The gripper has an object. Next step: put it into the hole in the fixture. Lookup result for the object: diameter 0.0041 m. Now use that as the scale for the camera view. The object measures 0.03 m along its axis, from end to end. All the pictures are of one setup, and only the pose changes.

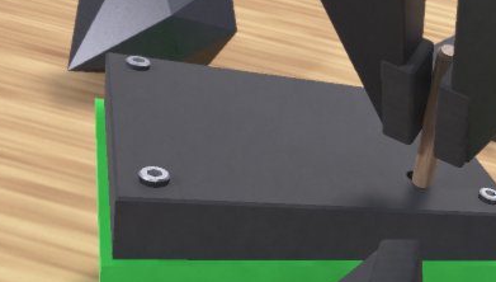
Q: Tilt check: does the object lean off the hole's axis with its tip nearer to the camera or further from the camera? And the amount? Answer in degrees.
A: Further, 18°

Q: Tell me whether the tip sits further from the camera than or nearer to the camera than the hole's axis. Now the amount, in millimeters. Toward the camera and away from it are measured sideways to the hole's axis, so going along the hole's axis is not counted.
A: Nearer, 2.9 mm

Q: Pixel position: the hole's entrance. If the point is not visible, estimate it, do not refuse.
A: (417, 176)

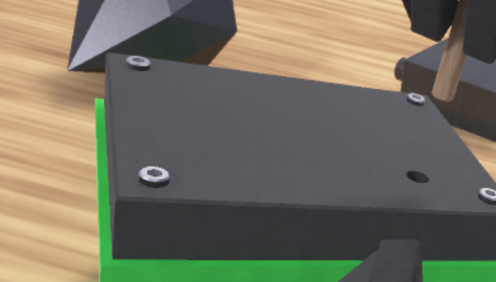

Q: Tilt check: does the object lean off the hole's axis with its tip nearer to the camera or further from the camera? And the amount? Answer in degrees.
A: 0°

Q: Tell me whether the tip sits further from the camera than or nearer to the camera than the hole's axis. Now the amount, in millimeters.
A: 0.0 mm

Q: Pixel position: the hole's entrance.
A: (417, 176)

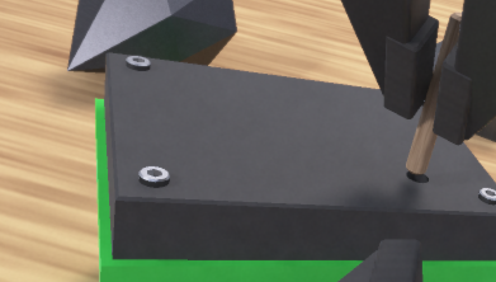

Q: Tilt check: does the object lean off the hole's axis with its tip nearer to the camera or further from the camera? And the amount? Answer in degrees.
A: Nearer, 1°

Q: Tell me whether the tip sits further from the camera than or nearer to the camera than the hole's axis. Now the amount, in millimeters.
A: Nearer, 3.1 mm

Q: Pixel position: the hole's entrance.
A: (417, 176)

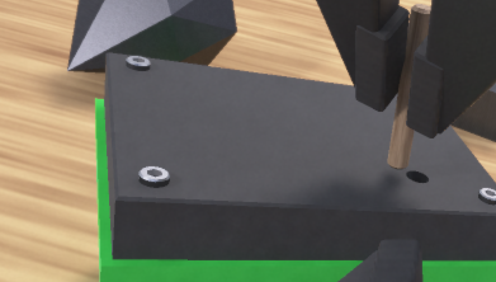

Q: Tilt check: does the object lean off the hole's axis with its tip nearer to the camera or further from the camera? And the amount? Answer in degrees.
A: Further, 1°

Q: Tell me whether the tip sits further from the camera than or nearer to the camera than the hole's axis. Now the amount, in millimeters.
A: Nearer, 2.1 mm

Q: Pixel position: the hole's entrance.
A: (417, 176)
